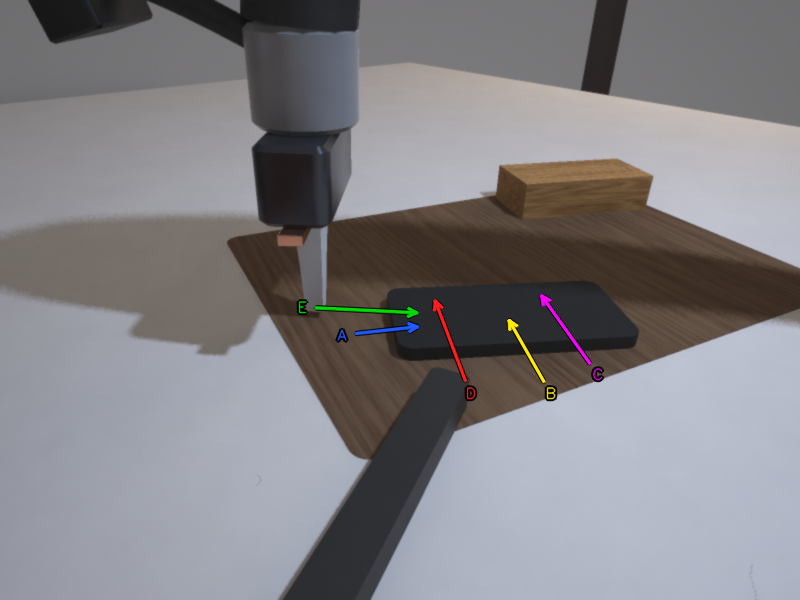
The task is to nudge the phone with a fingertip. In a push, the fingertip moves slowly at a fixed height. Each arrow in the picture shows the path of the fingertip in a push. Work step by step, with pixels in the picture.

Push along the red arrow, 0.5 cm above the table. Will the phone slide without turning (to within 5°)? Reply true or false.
Center of mass: (506, 316)
Path: (465, 380) to (435, 301)
Looking along the push, its line passes 4.2 cm left of the center of mass.
Pushing on the left turns it clockwise.
Answer: false
